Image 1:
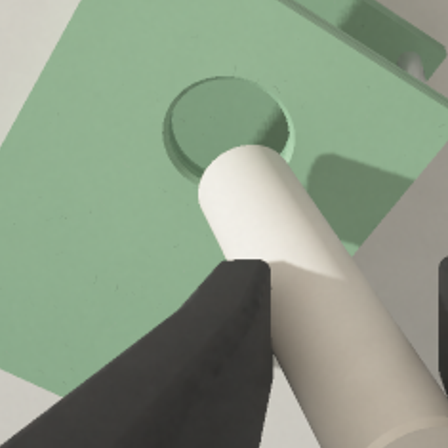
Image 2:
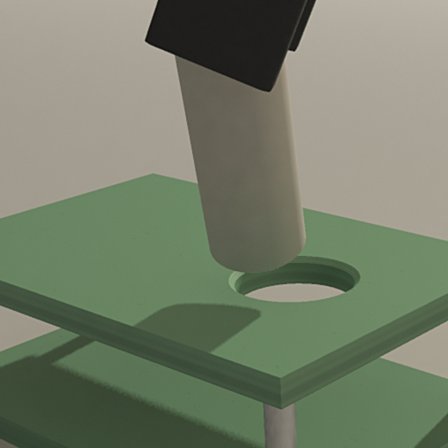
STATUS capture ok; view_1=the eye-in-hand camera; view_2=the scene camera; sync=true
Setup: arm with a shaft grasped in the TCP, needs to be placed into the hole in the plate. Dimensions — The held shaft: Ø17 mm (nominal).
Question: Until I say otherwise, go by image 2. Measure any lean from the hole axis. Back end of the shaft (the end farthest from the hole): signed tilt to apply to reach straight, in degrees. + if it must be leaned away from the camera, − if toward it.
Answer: 20.2°

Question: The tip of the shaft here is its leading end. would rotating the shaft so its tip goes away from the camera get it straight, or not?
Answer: no

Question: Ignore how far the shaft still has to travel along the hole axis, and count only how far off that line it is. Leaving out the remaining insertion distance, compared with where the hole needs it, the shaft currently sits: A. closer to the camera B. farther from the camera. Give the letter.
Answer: A

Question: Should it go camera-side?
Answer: No.

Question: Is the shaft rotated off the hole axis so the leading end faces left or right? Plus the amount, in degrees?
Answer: right, 4.4°

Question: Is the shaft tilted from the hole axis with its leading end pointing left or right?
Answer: right
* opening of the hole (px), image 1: (228, 137)
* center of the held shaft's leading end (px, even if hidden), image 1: (244, 185)
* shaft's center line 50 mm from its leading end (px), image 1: (350, 366)
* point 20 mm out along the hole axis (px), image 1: (218, 194)
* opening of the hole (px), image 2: (294, 277)
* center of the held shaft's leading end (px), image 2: (258, 244)
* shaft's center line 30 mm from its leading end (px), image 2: (236, 99)
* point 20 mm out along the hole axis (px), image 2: (291, 169)
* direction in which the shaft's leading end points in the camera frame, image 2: [0.08, 0.75, 0.65]
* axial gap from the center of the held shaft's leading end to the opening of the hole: 7.2 mm
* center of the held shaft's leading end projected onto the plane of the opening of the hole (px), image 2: (259, 283)
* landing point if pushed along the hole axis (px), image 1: (246, 165)

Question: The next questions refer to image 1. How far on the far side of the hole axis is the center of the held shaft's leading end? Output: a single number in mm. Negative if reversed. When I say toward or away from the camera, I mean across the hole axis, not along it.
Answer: +5.2

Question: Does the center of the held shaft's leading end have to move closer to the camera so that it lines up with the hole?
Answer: yes

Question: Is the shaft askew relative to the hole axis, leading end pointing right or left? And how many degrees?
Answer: left, 20.5°

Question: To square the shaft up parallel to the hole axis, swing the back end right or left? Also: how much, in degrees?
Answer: left, 20.5°
